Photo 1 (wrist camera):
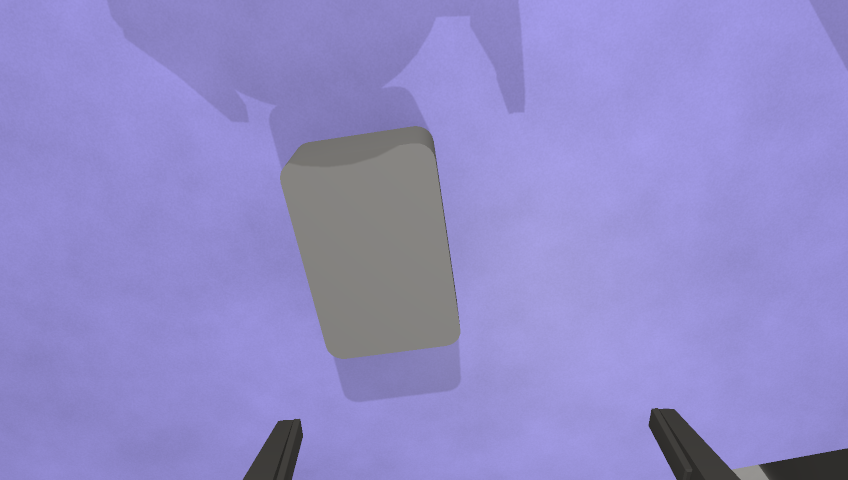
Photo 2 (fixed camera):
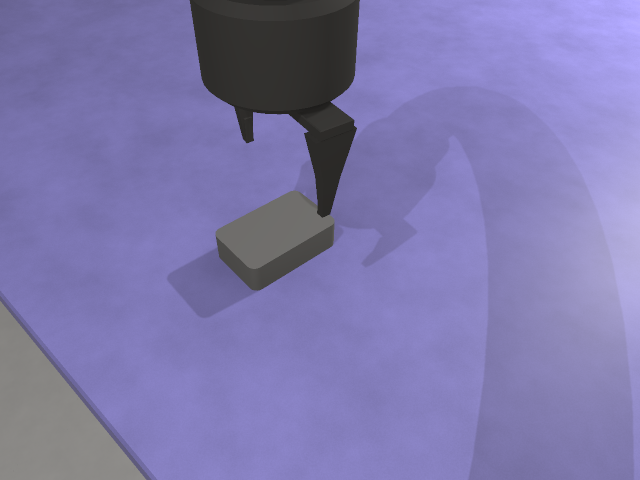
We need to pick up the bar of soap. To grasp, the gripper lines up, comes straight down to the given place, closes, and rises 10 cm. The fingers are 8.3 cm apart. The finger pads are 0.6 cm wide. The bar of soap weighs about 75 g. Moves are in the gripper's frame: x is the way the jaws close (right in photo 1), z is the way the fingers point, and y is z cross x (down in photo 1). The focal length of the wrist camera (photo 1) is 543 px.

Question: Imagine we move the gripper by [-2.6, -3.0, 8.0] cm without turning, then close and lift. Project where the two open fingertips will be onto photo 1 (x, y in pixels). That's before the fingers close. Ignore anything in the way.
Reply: [262, 195] and [499, 188]

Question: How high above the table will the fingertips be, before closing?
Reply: 1.4 cm

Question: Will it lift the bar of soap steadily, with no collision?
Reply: Yes

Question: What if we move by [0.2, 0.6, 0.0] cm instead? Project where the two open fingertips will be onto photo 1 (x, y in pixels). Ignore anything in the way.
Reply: [312, 445] and [652, 435]

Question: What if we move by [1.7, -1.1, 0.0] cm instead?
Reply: [370, 388] and [731, 377]
